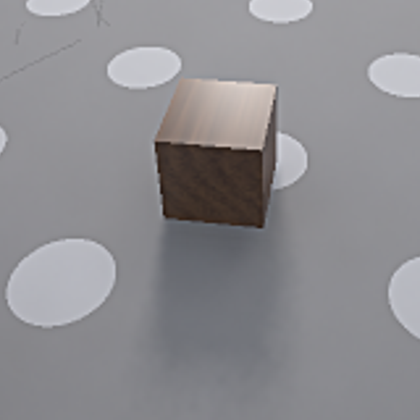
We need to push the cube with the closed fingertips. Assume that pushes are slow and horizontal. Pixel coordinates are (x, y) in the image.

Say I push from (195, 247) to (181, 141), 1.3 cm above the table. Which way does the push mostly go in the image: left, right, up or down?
up

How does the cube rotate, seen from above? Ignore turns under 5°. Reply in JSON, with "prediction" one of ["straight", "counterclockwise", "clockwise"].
{"prediction": "clockwise"}
